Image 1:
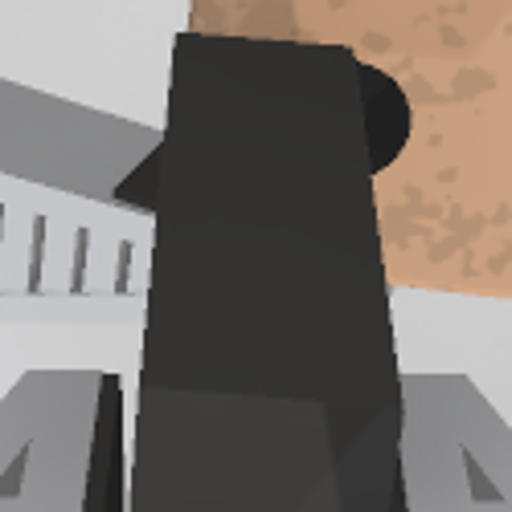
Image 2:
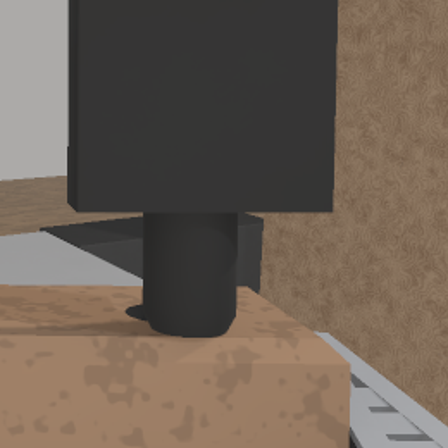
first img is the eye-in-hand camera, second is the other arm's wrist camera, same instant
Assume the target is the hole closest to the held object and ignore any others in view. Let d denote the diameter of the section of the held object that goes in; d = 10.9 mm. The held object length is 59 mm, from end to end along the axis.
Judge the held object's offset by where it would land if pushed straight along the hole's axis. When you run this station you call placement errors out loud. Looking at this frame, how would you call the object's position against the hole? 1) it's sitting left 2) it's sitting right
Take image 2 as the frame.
2
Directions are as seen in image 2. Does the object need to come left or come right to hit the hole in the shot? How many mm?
Left, 2.2 mm
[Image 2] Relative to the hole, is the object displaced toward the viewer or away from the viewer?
Toward the viewer
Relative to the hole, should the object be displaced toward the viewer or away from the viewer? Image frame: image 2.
Away from the viewer
